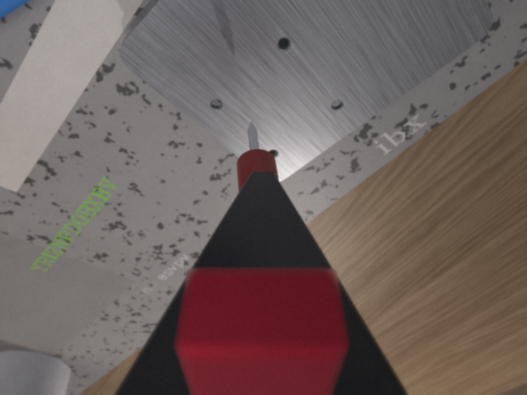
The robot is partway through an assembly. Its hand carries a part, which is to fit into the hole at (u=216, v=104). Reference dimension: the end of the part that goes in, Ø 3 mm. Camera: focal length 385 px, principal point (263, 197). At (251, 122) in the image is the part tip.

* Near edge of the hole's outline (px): (215, 100)
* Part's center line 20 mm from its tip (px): (256, 163)
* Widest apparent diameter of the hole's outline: 10 px
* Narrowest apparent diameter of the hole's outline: 9 px
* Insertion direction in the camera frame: [-0.10, -0.69, 0.72]
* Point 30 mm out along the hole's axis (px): (217, 157)
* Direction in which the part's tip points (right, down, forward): [-0.10, -0.73, 0.67]
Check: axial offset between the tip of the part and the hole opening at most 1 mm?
No
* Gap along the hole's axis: 12 mm
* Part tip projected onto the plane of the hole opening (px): (248, 103)
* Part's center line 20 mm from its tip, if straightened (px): (256, 159)
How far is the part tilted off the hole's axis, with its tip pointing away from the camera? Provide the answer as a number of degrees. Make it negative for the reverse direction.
-4
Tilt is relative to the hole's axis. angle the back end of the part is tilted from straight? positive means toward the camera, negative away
-4°
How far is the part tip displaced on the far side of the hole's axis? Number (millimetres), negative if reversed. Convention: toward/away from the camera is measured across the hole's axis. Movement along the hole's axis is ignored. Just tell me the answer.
0
